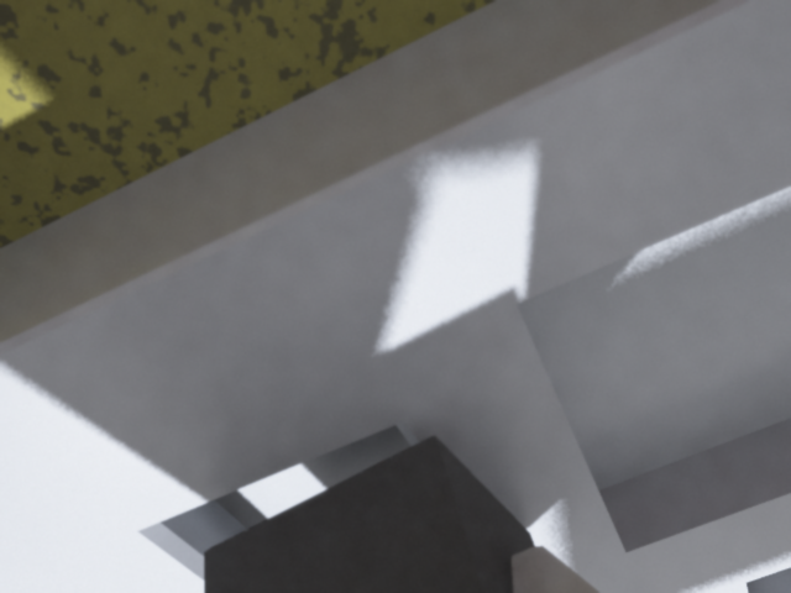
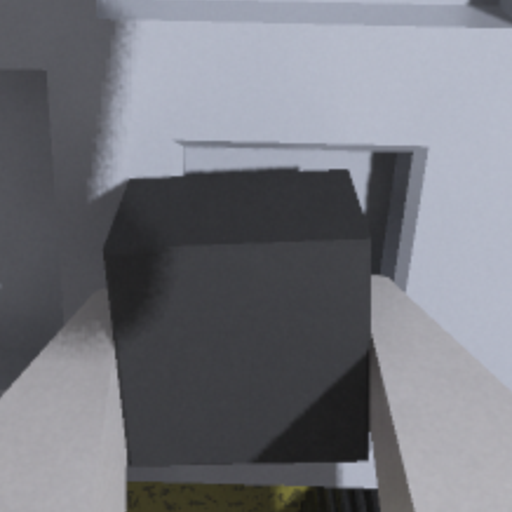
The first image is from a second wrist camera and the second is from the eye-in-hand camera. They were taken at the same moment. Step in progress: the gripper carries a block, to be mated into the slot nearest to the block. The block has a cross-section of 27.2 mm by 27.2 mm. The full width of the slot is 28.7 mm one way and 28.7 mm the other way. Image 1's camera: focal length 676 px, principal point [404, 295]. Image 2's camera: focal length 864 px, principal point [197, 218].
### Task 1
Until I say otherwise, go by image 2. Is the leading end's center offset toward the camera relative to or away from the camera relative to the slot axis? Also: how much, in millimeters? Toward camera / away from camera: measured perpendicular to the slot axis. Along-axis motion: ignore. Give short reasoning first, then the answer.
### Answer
Image 2: leading end at [242, 270], slot at [291, 253]
Image 1: leading end at [380, 537], slot at [336, 548]
Let g be the gap along the axis, d the offset away from image 2's camera, and s the offset to the right in image 2
s ≈ -6.5 mm
In image 2 it looks 1.4 mm out along the axis: 0.52 g + 0.85 d + 0.05 s = 1.4
In image 1 it looks -0.6 mm out along the axis: 0.85 g - 0.45 d + 0.29 s = -0.6
Solving: g = 2.0 mm, d = 0.8 mm
Final answer: 0.8 mm away
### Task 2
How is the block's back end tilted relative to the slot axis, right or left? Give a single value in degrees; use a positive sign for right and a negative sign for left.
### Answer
-1
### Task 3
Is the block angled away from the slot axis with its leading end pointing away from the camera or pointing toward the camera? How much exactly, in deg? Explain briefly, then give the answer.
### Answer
If it were straight, the block would be seen about 32° from end-on
It's seen about 26° from end-on
Its back end leans 32 - 26 = 6° toward the camera, so its leading end points away from the camera
Final answer: 6° away
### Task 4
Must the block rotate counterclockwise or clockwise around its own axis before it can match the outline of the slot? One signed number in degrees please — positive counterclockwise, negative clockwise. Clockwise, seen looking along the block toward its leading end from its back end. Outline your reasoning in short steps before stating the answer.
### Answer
Across its leading end, its midline runs from [143, 274] to [344, 267]
Matched to the slot, that would run from [143, 266] to [343, 275]
So it's rolled about 5° counterclockwise
Final answer: -5
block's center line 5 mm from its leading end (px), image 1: [389, 580]
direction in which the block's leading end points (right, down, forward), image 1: [-0.22, -0.66, 0.72]
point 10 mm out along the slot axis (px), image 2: [297, 295]
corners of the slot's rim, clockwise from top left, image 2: [183, 151], [415, 156], [387, 344], [181, 339]
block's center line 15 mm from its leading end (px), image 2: [242, 327]
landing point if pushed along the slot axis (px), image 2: [242, 263]
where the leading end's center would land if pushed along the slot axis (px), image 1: [378, 522]
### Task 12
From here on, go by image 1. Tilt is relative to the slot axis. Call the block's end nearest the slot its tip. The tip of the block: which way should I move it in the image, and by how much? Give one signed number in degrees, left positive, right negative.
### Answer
-4°
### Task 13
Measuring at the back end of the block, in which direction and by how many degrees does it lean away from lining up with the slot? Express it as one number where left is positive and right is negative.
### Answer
-4°
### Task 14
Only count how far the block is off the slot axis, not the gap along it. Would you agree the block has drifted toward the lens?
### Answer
Yes
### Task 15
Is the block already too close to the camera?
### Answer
Yes
